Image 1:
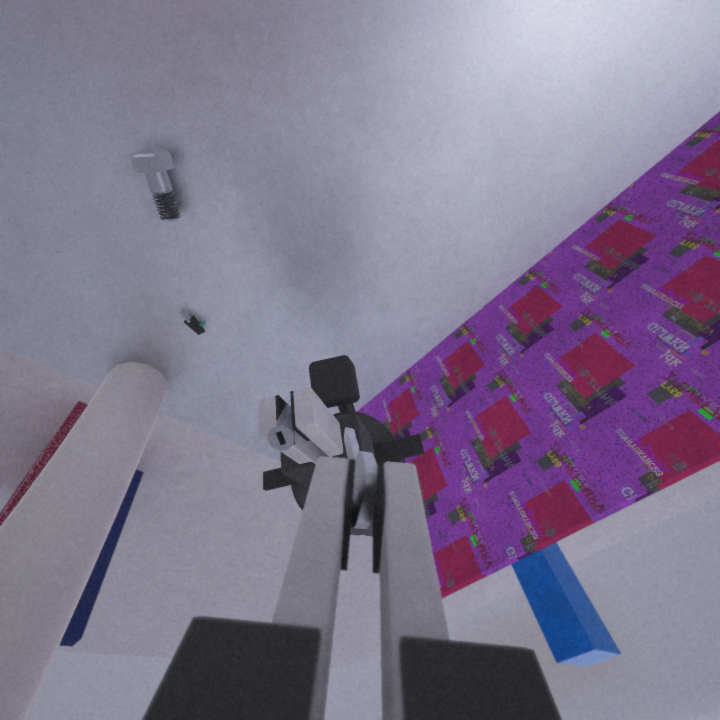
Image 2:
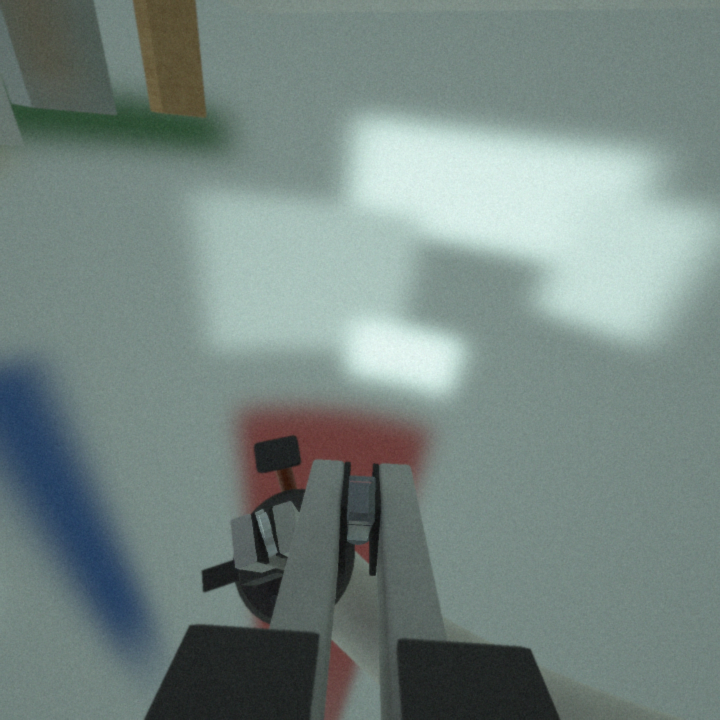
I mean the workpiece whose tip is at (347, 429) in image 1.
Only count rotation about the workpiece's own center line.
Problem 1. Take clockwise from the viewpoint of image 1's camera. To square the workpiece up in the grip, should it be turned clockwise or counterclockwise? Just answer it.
counterclockwise

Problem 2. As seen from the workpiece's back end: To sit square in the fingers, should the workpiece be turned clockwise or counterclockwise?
counterclockwise
